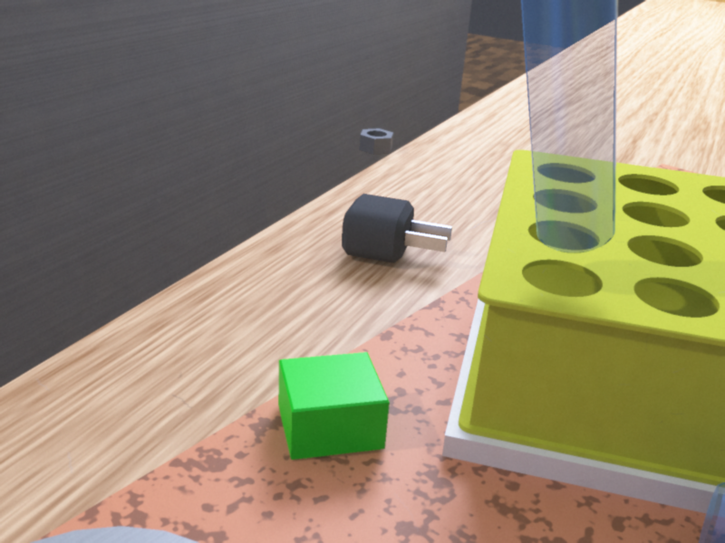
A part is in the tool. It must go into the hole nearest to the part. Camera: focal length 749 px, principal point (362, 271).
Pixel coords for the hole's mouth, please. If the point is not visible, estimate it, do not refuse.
(561, 277)

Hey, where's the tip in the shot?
(575, 232)

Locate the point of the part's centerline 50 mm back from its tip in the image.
(570, 58)

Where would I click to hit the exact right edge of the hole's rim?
(602, 285)

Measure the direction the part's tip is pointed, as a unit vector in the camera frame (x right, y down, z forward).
[0.19, 0.78, 0.59]

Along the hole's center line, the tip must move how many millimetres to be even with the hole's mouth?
15 mm

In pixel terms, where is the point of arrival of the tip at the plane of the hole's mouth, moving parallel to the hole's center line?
(565, 279)

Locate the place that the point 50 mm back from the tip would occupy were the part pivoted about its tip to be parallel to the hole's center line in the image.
(615, 45)

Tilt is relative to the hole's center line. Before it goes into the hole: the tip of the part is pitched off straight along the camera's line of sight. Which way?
Away from the lens

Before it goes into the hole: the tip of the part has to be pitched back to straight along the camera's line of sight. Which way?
Toward the lens

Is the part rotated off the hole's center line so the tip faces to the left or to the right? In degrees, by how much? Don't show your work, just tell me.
Right, 11 deg

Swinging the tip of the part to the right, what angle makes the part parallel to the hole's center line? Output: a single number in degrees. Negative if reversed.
-11

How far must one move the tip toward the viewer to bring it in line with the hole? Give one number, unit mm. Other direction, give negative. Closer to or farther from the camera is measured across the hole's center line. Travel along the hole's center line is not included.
-1
